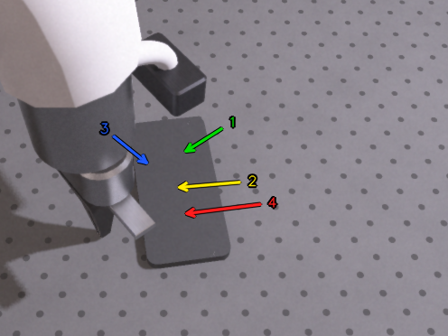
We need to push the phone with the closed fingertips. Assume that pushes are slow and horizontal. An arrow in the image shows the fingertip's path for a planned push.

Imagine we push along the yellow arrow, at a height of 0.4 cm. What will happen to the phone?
It slides along with almost no turn.

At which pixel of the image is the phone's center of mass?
(177, 187)

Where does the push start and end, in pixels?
From (239, 182) to (179, 187)
